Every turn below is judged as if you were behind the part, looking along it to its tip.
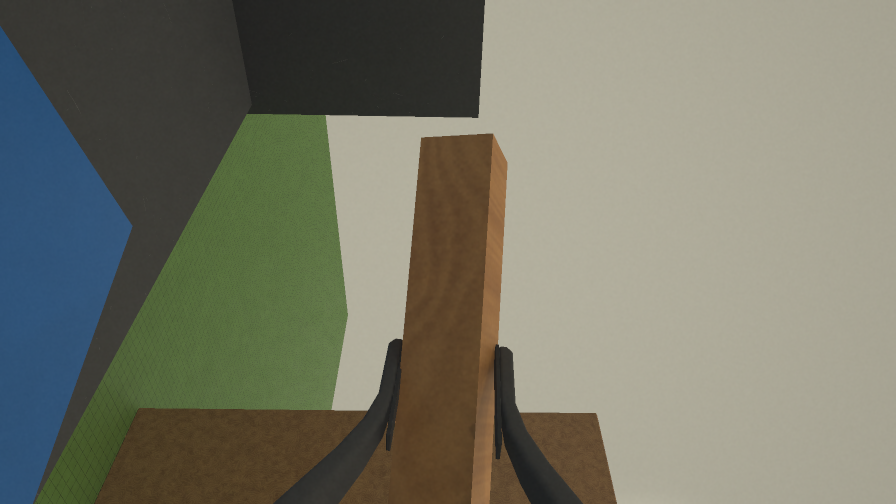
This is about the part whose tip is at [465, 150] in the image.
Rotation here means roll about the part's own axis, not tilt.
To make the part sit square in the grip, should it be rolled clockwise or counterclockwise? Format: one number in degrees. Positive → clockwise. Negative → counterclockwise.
16
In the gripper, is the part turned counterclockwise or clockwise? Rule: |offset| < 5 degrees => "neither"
counterclockwise
